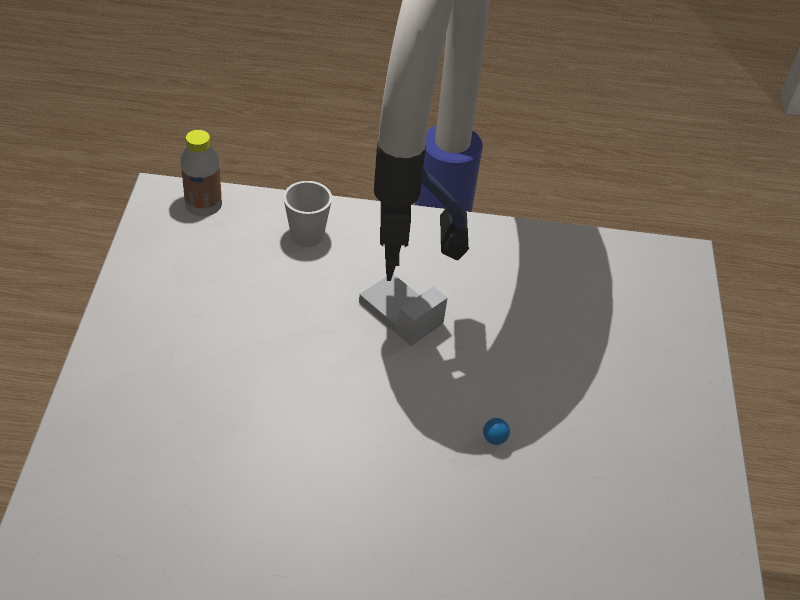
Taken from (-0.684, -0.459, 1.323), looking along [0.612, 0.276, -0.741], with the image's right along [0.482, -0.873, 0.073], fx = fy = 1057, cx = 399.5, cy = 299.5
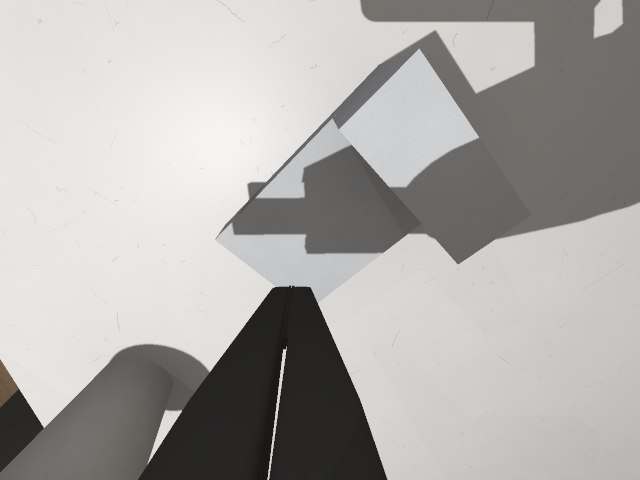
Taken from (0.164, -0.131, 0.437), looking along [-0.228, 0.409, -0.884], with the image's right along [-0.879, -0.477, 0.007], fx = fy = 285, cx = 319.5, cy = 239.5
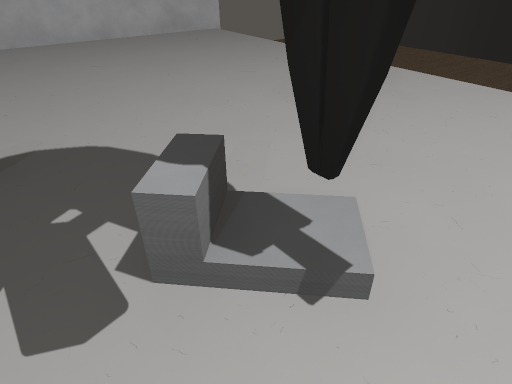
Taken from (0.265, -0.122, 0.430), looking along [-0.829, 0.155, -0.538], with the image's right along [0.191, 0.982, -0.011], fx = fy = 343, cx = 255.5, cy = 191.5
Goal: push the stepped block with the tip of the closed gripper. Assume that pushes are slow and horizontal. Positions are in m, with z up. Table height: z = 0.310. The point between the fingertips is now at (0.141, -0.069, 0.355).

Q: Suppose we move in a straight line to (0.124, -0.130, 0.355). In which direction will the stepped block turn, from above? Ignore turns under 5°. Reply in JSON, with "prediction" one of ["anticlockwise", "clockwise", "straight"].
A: {"prediction": "straight"}

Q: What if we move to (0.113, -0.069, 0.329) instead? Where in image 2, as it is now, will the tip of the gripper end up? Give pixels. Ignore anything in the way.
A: (351, 279)

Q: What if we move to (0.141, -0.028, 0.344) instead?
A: (254, 340)

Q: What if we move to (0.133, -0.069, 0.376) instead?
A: (309, 344)

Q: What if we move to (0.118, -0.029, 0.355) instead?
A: (299, 374)
